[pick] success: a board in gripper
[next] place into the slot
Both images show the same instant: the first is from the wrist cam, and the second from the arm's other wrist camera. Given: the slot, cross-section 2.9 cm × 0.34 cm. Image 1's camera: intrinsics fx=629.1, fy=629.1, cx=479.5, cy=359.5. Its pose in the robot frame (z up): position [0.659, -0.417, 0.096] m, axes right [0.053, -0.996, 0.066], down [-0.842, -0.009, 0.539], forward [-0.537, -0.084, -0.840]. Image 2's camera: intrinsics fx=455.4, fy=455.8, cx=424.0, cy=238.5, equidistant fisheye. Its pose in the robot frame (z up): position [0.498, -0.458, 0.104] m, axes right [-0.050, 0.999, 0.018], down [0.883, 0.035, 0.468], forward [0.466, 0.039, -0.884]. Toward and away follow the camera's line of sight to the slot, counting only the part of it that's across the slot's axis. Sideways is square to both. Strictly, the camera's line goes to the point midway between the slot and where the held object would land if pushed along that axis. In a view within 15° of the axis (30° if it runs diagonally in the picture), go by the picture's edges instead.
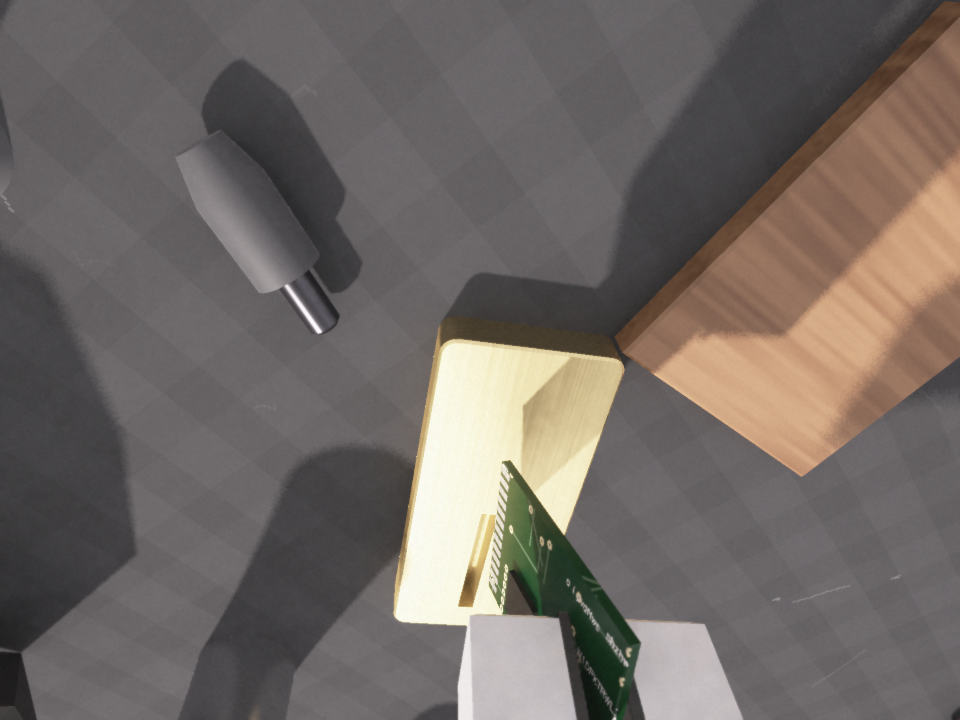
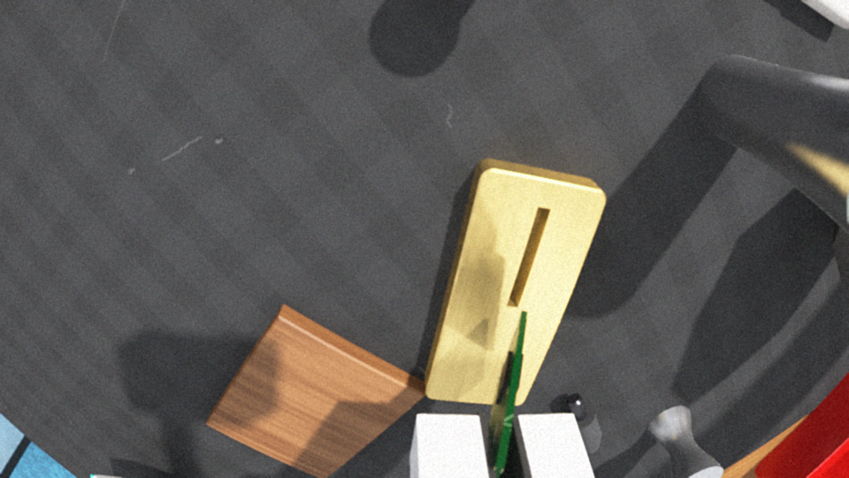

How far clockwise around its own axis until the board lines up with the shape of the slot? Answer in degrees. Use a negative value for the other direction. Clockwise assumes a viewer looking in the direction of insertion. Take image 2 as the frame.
3.8
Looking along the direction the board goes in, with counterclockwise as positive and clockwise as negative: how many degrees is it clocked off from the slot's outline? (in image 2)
3.8°
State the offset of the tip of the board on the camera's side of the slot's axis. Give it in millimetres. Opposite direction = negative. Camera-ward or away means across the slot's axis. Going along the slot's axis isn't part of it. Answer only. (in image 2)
-18.0
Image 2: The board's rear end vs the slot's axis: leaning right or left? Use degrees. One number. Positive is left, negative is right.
17.6
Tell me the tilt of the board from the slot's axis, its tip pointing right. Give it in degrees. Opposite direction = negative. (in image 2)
17.6
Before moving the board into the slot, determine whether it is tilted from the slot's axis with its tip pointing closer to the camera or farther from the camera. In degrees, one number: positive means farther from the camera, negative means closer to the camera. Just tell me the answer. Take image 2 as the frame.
-2.1
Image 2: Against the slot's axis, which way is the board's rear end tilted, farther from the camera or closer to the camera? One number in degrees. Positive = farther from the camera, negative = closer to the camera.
2.1
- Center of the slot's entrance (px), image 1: (476, 563)
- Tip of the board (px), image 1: (498, 524)
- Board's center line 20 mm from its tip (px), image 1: (545, 604)
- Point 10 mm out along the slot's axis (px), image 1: (479, 604)
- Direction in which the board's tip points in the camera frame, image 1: [-0.33, -0.39, 0.86]
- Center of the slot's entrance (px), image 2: (527, 260)
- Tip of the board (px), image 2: (512, 346)
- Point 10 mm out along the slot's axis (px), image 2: (536, 282)
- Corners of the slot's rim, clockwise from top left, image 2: (537, 206), (551, 209), (518, 307), (506, 306)
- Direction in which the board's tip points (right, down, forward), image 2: [0.25, -0.57, 0.78]
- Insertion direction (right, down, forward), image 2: [-0.02, -0.47, 0.88]
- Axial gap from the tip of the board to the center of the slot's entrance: 8.5 mm
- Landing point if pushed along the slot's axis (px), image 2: (506, 325)
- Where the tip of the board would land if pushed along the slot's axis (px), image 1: (494, 491)
